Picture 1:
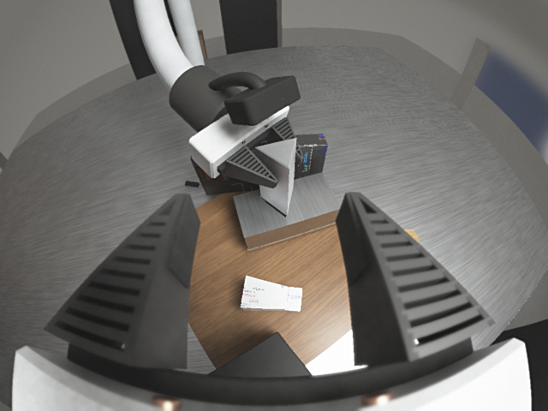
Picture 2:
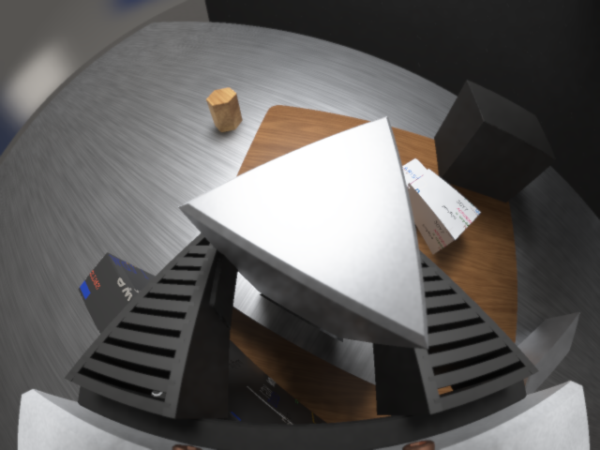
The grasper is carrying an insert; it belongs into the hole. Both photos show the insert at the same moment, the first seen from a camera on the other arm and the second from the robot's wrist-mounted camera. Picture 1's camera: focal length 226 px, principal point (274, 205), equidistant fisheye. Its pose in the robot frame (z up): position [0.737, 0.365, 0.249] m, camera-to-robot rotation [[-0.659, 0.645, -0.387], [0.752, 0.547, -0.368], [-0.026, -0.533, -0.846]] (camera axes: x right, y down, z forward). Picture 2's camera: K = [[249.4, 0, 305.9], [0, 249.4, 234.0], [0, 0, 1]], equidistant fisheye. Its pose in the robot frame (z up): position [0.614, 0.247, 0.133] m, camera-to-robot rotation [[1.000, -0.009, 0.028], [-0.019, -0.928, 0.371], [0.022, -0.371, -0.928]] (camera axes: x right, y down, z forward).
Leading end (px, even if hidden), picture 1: (280, 200)
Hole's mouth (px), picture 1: (278, 200)
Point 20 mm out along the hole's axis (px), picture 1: (278, 190)
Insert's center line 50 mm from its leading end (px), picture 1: (280, 174)
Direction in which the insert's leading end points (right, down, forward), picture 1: [0.02, 0.53, 0.85]
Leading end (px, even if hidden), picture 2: (311, 292)
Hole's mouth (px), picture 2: (314, 295)
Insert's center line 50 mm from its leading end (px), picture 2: (319, 265)
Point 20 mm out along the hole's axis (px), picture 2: (317, 288)
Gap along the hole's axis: 0.1 mm
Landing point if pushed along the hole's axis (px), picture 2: (311, 292)
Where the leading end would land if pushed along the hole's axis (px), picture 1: (280, 200)

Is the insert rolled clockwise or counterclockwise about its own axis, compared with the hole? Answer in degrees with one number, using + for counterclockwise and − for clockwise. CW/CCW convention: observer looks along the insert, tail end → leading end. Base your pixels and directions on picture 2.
0

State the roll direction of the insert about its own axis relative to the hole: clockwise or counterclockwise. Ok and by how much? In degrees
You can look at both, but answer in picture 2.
0°

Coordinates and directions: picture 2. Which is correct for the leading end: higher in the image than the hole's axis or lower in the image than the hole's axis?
Higher

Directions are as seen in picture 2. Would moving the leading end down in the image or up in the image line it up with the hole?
Down
